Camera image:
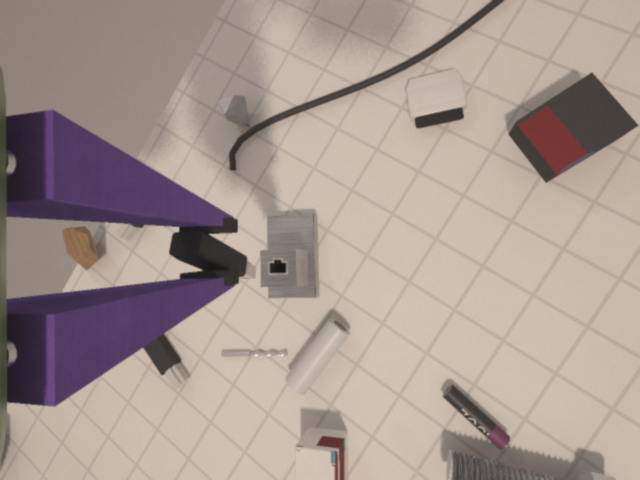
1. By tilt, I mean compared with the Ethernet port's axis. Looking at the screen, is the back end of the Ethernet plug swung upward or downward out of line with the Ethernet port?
upward
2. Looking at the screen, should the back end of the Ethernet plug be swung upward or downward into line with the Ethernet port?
downward
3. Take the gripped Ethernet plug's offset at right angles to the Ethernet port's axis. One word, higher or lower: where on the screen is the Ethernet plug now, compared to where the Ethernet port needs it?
lower
